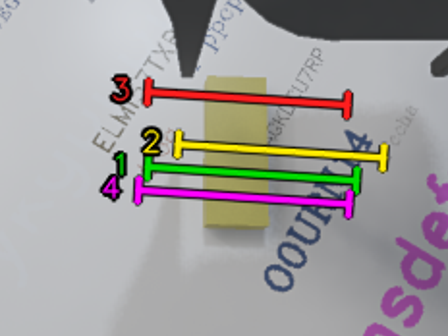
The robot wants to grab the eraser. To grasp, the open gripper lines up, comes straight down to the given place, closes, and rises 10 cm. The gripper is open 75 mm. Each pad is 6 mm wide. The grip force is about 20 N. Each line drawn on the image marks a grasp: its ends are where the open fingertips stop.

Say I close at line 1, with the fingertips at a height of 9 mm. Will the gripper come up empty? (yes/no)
no
